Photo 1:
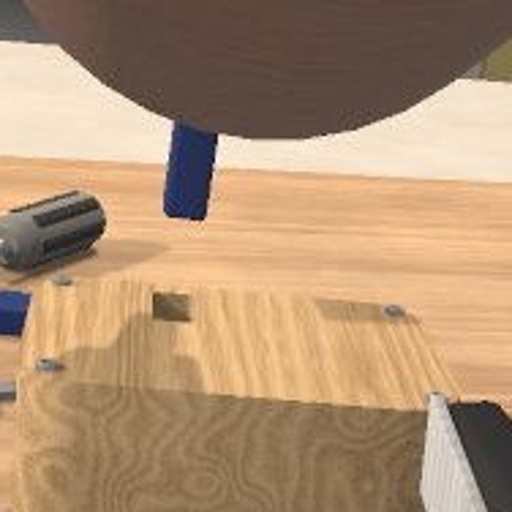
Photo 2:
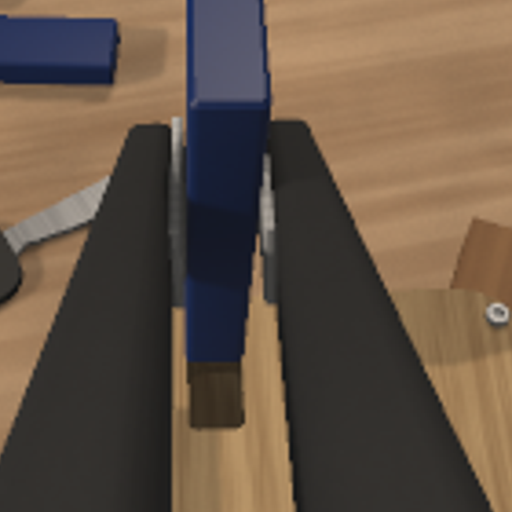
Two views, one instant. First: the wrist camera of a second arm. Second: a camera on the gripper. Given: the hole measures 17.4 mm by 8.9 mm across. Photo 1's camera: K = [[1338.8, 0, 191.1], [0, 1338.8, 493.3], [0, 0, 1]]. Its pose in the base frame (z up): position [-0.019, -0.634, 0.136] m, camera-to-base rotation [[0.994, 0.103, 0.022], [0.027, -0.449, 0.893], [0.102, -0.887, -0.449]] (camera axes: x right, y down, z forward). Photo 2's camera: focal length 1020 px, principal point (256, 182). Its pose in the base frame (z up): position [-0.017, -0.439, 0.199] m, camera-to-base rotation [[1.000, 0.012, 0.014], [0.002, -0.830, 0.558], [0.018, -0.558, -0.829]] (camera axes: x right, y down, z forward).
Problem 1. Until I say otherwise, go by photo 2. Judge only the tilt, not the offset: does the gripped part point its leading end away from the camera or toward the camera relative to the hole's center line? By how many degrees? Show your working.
Leading end at (213, 312)
50 mm back along its center line: (226, 76)
If it were straight, that would be at (205, 93)
The difference has a component of 17.1 px away from the camera
At about 7.44 px/mm, that's 17.1 / 7.44 = 2.3 mm
Its rear end leans asin(2.3 / 50) = 3° that way, so its leading end points toward the camera
Answer: Toward, 3 degrees

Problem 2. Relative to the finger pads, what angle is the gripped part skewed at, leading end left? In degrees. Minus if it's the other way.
3

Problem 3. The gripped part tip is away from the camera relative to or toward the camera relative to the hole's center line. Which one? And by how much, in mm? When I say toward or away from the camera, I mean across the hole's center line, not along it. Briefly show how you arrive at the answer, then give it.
Photo 2: leading end at (213, 312), hole at (215, 377)
Photo 1: leading end at (183, 210), hole at (174, 307)
Let g be the gap along the axis, d the offset away from photo 2's camera, and s the offset to the right in photo 2
s ≈ 0.0 mm
In photo 2 it looks 9.3 mm out along the axis: 0.39 g + 0.92 d = 9.3
In photo 1 it looks 19.0 mm out along the axis: 0.95 g + 0.32 d + 0.02 s = 19.0
Solving: g = 19.4 mm, d = 1.9 mm
Answer: Away, 1.9 mm

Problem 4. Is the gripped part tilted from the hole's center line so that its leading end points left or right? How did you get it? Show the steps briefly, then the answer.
Leading end at (213, 312)
50 mm back along its center line: (226, 76)
If it were straight, that would be at (205, 93)
The difference has a component of 21.5 px right
At about 9.59 px/mm, that's 21.5 / 9.59 = 2.2 mm
Its rear end leans asin(2.2 / 50) = 3° that way, so its leading end points left
Answer: Left
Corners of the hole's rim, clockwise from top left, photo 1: (152, 291), (194, 295), (197, 323), (152, 319)
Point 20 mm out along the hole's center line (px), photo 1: (184, 210)
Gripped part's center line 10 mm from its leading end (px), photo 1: (191, 159)
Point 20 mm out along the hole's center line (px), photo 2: (213, 321)
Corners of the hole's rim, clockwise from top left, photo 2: (186, 328), (241, 326), (245, 428), (188, 431)
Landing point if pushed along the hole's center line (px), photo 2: (215, 367)
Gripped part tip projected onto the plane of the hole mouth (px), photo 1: (174, 304)
